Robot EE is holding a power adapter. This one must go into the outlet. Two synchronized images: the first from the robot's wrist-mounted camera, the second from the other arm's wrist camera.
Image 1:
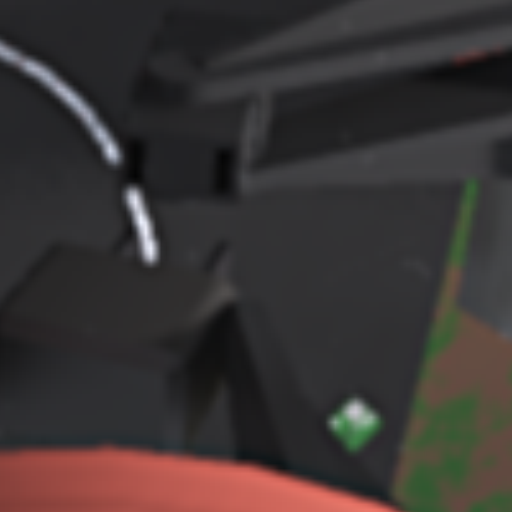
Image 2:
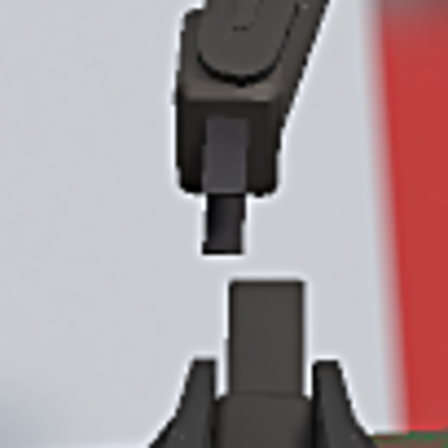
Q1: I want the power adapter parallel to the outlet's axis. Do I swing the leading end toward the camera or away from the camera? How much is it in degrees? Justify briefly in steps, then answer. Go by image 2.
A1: Leading end at (223, 224)
30 mm back along its center line: (230, 94)
If it were straight, that would be at (230, 73)
The difference has a component of 19.1 px away from the camera
At about 3.95 px/mm, that's 19.1 / 3.95 = 4.8 mm
Its rear end leans asin(4.8 / 30) = 9° that way, so its leading end points toward the camera
Answer: Away, 9°
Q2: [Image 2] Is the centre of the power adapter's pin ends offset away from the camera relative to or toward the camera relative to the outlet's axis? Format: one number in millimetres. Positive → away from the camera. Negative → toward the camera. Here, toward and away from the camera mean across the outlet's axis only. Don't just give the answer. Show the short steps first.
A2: Image 2: leading end at (223, 224), outlet at (266, 311)
Image 1: leading end at (180, 252), outlet at (178, 166)
Let g be the gap along the axis, d the offset away from image 2's camera, and s the offset to the right in image 2
s ≈ -6.8 mm
In image 2 it looks 12.9 mm out along the axis: 0.87 g - 0.49 d - 0.01 s = 12.9
In image 1 it looks 4.2 mm across the axis (right is positive): -0.97 d - 0.26 s = 4.2
Solving: g = 13.3 mm, d = -2.5 mm
Answer: -2.5
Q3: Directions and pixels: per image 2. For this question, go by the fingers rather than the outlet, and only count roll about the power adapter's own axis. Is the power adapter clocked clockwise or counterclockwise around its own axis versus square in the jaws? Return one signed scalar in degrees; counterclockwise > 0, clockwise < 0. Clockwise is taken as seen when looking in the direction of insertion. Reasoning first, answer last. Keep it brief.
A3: Across its leading end, its midline runs from (202, 224) to (244, 225)
Square in the fingers, that would run from (202, 224) to (244, 225)
So it's rolled about 0°
Answer: 0
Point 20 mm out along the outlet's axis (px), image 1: (156, 228)
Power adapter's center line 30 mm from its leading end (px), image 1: (102, 363)
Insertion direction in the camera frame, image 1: [0.20, -0.38, 0.91]
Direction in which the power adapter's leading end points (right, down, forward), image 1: [0.35, -0.35, 0.87]
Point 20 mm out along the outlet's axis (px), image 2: (268, 199)
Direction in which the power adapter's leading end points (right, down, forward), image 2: [-0.01, 0.72, -0.70]
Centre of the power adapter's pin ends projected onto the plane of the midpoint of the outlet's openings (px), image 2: (219, 301)
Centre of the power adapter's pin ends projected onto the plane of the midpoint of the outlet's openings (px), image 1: (193, 209)
